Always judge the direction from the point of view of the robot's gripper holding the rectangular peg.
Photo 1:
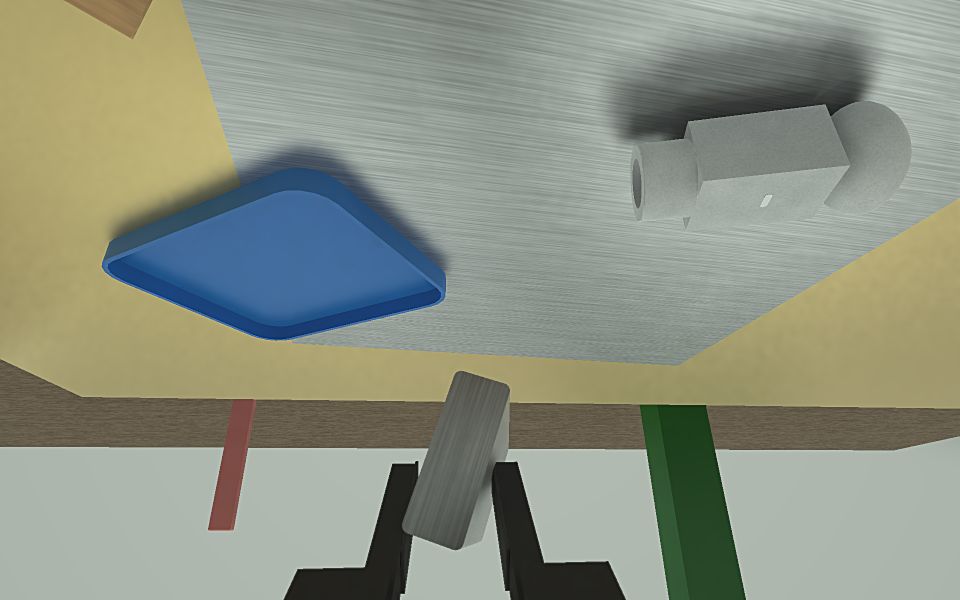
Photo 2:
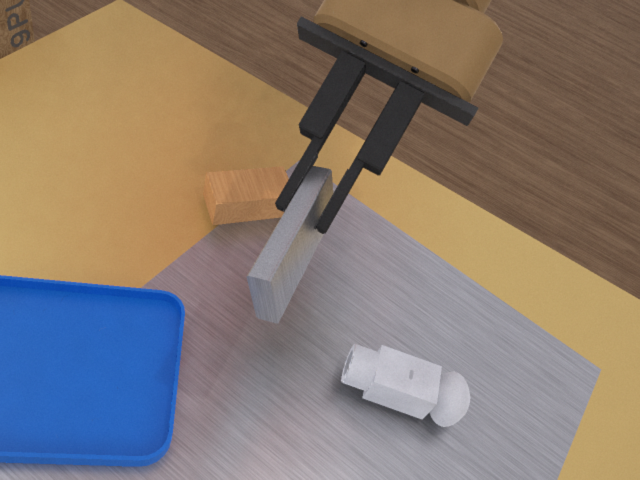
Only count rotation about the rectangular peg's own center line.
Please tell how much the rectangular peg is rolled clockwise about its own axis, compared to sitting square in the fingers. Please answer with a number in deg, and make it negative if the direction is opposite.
19

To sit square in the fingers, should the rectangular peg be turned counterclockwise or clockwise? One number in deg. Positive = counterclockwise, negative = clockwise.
19
